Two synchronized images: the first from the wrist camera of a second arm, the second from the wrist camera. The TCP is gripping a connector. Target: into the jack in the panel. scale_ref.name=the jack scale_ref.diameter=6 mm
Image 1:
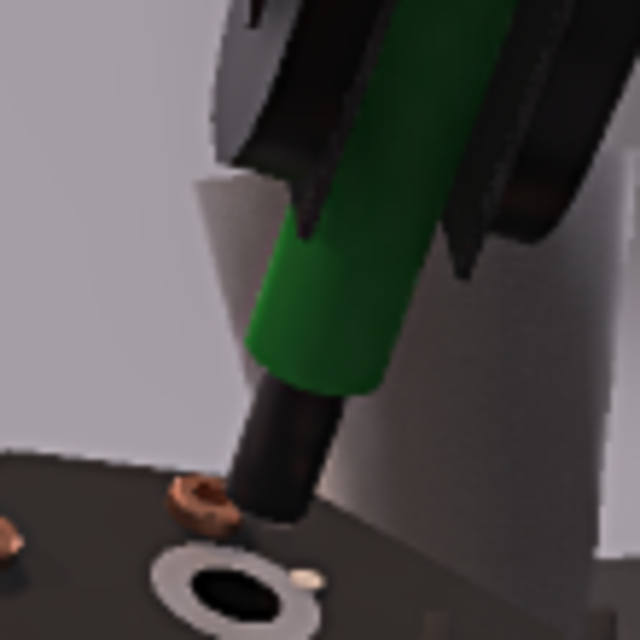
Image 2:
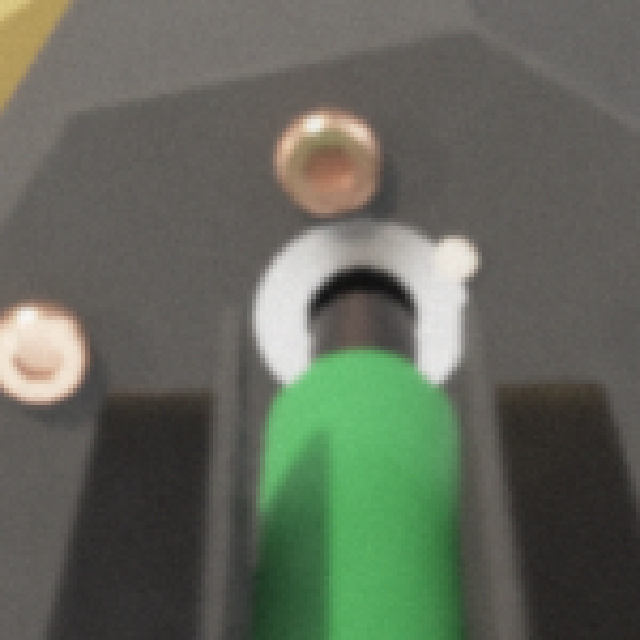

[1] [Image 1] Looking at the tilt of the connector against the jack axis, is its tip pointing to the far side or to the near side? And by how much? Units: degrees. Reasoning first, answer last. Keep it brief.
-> Tip at (262, 509)
30 mm back along its center line: (410, 79)
If it were straight, that would be at (421, 83)
The difference has a component of 0.7 px to the near side
At about 6.26 px/mm, that's 0.7 / 6.26 = 0.1 mm
Its tail end leans asin(0.1 / 30) = 0° that way
So: 0 deg
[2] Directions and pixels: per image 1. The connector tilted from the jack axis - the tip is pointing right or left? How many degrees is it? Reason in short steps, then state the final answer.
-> Tip at (262, 509)
30 mm back along its center line: (410, 79)
If it were straight, that would be at (421, 83)
The difference has a component of 11.4 px left
At about 17.36 px/mm, that's 11.4 / 17.36 = 0.7 mm
Its tail end leans asin(0.7 / 30) = 1° that way, so its tip points right
So: 1 deg right
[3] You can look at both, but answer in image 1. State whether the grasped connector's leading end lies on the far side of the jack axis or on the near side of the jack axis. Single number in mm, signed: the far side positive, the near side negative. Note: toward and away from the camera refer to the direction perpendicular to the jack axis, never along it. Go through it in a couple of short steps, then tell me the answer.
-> Image 1: tip at (262, 509), jack at (236, 595)
Image 2: tip at (364, 337), jack at (362, 317)
Let g be the gap along the axis, d the offset away from image 1's camera, and s the offset to the right in image 1
s ≈ -0.3 mm
In image 1 it looks 5.6 mm out along the axis: 0.86 g + 0.51 d = 5.6
In image 2 it looks 1.0 mm out along the axis: 0.41 g - 0.88 d + 0.25 s = 1.0
Solving: g = 5.7 mm, d = 1.4 mm
So: 1.4
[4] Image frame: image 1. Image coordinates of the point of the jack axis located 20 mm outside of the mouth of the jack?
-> (337, 323)
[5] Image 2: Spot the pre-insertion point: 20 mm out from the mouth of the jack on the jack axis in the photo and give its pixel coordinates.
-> (368, 502)
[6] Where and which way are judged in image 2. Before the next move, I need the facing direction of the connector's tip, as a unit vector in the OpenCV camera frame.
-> [-0.01, -0.35, 0.94]
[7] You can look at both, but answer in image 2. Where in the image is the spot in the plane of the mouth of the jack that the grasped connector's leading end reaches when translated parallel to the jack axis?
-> (362, 292)
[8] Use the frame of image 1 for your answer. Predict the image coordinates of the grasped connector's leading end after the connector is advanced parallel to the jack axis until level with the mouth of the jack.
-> (235, 583)
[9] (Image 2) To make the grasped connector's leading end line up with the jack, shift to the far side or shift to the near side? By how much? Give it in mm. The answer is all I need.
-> 1.4 mm to the far side
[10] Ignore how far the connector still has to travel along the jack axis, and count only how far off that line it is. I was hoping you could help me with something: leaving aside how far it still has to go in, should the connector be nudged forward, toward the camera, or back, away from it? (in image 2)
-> back
